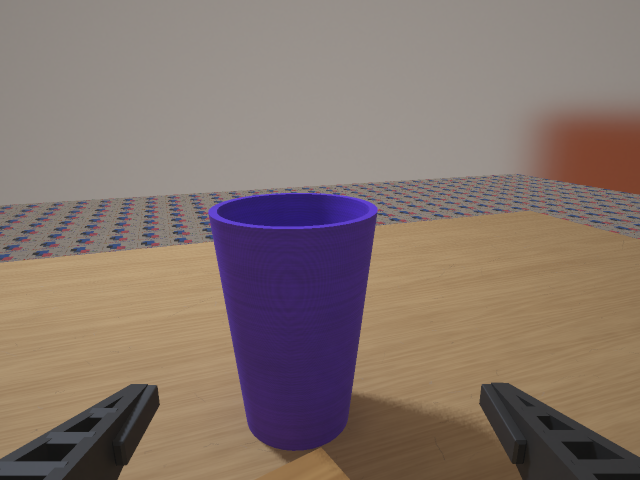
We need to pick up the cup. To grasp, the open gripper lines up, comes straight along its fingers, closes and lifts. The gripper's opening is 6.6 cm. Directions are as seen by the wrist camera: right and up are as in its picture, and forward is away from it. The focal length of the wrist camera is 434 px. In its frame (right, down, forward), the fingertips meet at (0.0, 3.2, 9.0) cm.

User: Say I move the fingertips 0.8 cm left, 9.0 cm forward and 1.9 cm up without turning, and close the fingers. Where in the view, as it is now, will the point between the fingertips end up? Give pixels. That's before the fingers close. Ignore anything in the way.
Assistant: (301, 271)

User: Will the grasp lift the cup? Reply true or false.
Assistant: false

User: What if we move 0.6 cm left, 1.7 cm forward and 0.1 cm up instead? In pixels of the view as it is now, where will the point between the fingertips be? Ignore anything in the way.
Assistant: (296, 364)

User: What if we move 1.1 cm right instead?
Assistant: (372, 393)

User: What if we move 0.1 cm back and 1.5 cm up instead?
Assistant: (319, 319)

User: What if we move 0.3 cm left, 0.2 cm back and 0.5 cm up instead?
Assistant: (302, 370)

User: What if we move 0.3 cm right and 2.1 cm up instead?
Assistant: (335, 292)

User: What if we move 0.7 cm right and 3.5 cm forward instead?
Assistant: (342, 351)
